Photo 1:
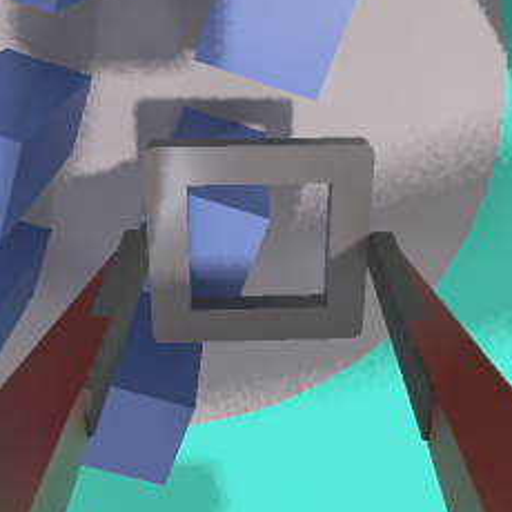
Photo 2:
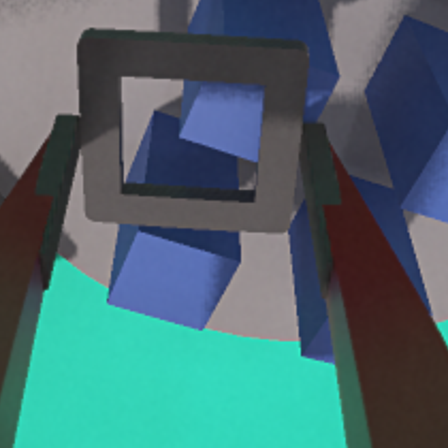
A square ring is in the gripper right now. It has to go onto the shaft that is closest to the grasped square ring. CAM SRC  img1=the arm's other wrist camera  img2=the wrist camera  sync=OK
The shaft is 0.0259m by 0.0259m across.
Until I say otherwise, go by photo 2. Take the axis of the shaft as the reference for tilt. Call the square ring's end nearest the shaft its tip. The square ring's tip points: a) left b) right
b
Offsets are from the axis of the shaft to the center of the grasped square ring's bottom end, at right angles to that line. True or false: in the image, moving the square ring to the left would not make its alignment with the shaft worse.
False
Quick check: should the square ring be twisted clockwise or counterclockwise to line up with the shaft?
clockwise
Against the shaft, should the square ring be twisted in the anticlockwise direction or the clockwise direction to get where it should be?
clockwise
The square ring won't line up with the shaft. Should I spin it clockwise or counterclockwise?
Spin it 19° clockwise.
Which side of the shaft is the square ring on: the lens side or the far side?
the far side
